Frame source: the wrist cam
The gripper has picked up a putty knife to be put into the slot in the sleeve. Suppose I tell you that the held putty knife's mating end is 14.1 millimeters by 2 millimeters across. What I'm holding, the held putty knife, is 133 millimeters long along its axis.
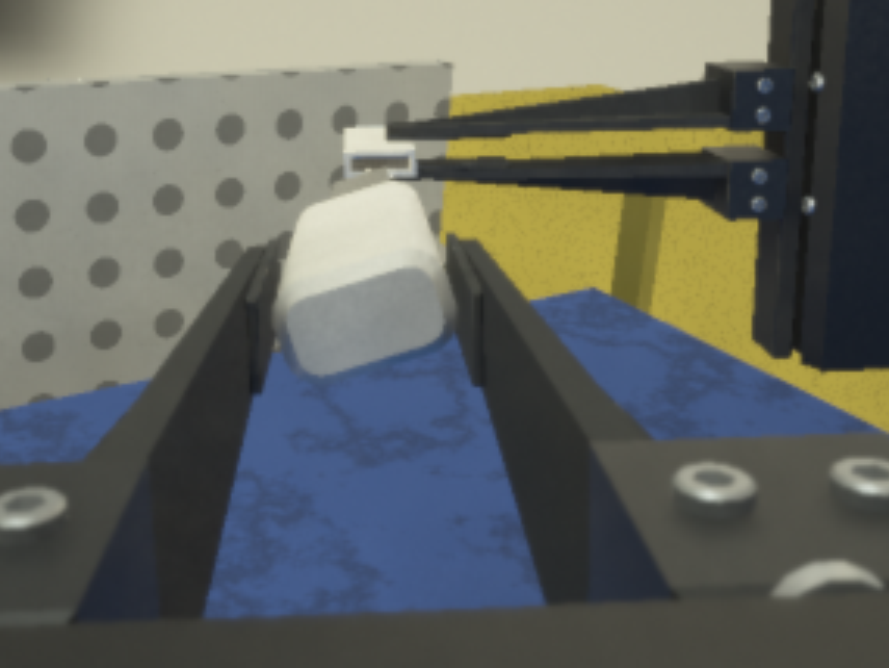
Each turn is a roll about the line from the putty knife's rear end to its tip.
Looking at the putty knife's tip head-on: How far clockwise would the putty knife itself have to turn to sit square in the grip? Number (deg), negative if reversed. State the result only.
-16
